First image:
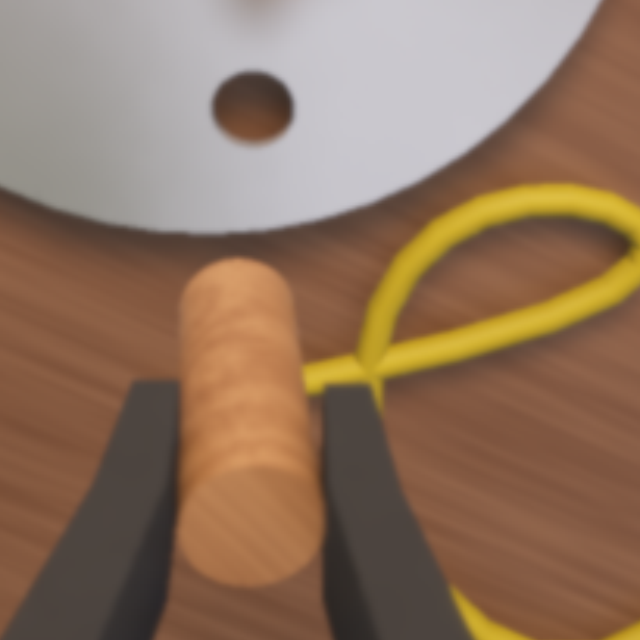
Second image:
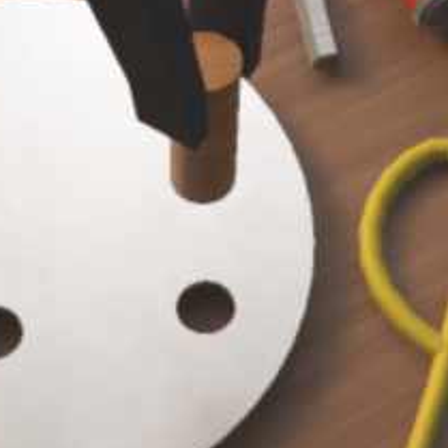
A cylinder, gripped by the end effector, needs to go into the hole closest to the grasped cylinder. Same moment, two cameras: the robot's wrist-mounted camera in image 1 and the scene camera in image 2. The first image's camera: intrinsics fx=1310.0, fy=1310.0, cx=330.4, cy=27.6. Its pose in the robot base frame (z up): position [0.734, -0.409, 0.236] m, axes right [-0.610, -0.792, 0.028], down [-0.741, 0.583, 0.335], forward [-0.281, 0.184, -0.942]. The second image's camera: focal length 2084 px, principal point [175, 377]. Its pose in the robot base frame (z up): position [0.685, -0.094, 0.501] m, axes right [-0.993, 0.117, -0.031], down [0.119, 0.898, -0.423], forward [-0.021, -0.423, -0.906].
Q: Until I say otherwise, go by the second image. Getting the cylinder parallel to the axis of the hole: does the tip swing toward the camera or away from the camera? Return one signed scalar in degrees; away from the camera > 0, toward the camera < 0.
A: 4

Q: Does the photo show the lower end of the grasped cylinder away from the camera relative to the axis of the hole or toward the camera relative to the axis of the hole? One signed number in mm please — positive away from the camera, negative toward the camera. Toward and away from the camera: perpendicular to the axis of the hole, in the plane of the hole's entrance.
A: -0.7

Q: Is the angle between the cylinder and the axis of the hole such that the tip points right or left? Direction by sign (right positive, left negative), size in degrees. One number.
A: -2

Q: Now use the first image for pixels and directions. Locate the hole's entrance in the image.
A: [253, 109]

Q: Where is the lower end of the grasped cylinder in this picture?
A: [236, 310]

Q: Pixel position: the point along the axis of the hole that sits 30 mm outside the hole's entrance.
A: [247, 180]

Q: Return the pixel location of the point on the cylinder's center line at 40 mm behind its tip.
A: [250, 503]

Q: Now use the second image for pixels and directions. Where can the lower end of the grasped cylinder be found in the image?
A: [202, 176]

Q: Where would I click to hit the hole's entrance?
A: [205, 307]

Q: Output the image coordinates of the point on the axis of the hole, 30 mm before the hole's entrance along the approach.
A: [203, 252]

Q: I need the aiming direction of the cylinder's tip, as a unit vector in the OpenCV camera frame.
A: [0.00, 0.49, 0.87]

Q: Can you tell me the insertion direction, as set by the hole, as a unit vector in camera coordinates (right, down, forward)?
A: [0.03, 0.42, 0.91]

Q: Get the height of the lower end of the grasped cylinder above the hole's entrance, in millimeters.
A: 68.7 mm

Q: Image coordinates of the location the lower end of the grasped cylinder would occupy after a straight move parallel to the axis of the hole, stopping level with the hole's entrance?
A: [207, 309]

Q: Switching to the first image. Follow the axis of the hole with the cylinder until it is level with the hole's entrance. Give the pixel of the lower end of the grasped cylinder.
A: [251, 113]

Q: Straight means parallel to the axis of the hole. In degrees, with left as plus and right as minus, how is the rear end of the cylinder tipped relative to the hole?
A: -4°

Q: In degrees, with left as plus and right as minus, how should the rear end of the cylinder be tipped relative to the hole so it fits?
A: +4°
